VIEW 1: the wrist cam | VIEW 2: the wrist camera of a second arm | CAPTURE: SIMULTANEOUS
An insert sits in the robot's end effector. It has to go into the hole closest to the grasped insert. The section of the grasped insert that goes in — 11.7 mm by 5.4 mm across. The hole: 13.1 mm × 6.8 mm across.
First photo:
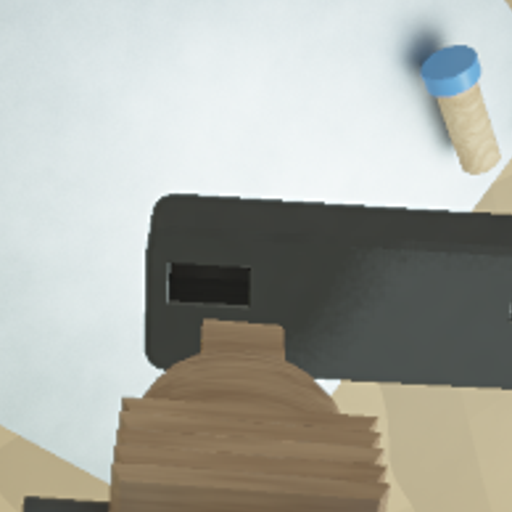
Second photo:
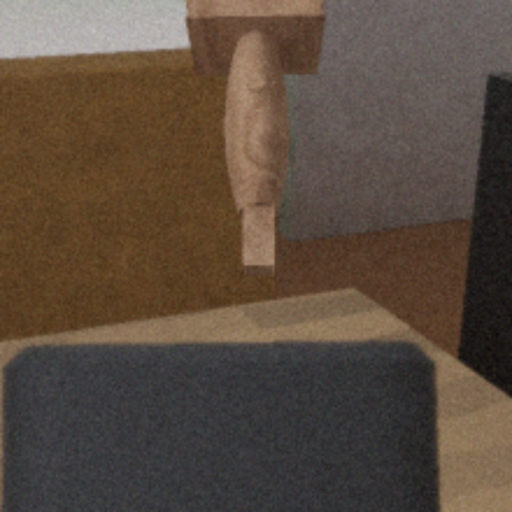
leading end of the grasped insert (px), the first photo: (241, 338)
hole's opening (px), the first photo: (209, 285)
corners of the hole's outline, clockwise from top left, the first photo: (169, 263), (250, 268), (247, 306), (168, 302)
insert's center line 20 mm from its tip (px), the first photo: (241, 406)
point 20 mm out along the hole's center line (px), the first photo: (206, 341)
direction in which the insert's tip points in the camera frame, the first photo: [-0.04, -0.53, 0.85]
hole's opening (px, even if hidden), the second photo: (242, 412)
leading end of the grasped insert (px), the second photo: (259, 270)
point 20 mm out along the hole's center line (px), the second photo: (240, 301)
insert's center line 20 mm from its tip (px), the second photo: (257, 158)
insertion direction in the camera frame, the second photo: [0.01, 1.00, -0.09]
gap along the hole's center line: 25 mm
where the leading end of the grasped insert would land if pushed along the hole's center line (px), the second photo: (261, 411)
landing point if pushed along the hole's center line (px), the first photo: (241, 268)
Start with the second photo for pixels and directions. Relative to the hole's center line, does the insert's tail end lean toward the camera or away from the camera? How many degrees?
0°
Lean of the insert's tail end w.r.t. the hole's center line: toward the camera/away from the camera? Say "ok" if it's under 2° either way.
ok
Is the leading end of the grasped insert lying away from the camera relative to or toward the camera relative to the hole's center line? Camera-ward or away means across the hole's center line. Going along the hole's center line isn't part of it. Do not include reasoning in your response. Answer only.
toward
